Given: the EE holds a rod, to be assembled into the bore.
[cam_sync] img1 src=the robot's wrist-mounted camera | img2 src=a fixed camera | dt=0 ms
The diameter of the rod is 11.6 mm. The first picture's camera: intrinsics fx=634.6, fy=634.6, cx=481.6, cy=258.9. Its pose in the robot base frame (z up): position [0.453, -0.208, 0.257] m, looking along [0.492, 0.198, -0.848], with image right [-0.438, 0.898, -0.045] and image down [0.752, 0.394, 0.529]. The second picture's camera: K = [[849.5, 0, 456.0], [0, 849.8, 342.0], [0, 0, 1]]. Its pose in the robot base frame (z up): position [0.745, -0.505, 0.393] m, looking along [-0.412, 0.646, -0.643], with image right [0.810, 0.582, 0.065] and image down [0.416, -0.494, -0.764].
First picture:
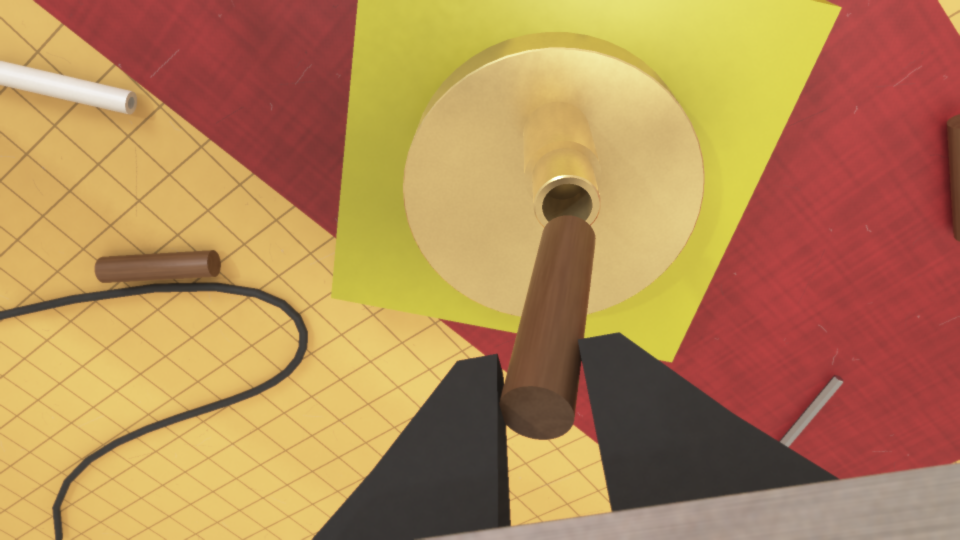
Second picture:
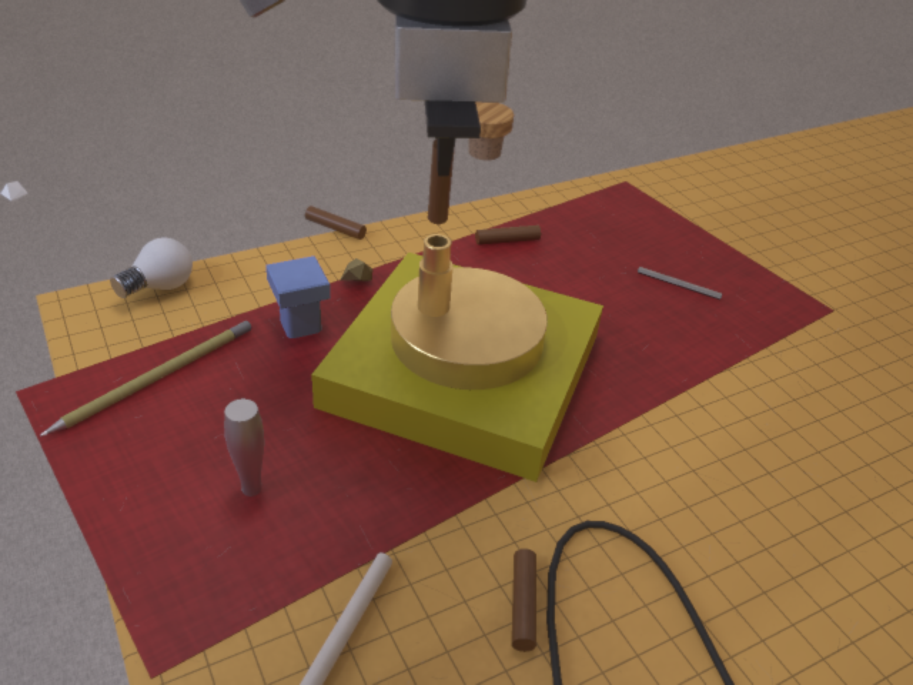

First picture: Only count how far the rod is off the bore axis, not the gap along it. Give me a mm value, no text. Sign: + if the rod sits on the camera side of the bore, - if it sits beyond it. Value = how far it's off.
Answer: 1

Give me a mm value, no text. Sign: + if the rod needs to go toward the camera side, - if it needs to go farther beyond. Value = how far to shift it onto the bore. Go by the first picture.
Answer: -1

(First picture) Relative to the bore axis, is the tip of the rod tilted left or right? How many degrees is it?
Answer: Right, 10 deg
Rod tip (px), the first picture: (568, 238)
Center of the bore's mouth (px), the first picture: (567, 206)
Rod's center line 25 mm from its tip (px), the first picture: (555, 310)
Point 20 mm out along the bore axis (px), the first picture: (573, 249)
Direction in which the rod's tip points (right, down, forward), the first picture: [0.21, -0.55, 0.81]
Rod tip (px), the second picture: (437, 217)
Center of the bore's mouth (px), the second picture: (437, 241)
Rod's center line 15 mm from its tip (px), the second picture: (439, 197)
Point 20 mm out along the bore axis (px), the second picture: (439, 211)
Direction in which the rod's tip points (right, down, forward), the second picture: [-0.08, 0.64, 0.76]
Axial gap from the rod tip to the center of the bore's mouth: 16 mm
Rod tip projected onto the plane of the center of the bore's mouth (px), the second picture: (436, 242)
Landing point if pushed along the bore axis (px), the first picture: (563, 204)

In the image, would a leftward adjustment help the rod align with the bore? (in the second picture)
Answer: No

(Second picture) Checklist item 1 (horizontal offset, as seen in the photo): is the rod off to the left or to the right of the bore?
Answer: Left

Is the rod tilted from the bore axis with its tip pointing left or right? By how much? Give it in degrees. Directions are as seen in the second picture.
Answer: Left, 1 deg
